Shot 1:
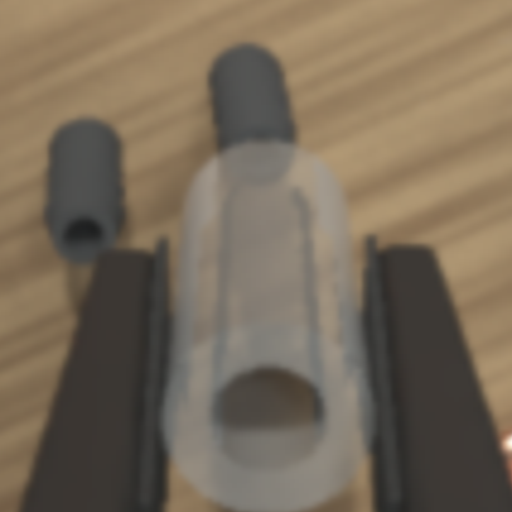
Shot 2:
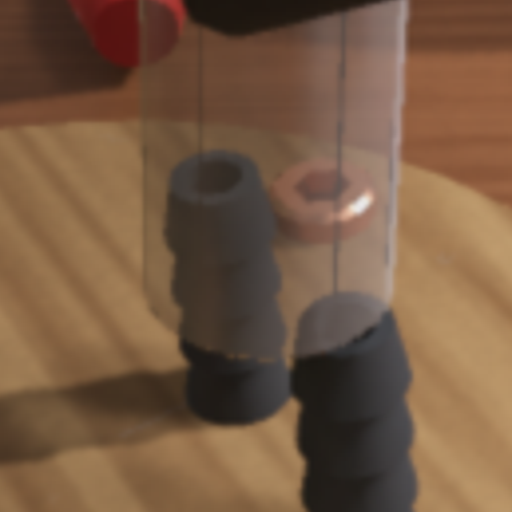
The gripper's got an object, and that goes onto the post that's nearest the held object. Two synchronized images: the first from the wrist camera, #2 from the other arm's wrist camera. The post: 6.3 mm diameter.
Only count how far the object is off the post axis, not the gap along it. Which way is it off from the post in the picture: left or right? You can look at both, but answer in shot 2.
Left
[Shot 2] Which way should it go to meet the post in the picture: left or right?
Right
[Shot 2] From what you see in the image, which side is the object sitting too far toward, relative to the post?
The left
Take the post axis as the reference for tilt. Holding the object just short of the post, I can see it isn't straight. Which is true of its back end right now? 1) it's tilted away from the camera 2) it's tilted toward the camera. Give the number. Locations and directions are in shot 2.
1
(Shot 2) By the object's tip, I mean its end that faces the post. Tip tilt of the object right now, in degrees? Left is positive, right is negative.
+5.6°
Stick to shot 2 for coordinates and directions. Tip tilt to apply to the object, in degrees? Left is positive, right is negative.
-5.6°
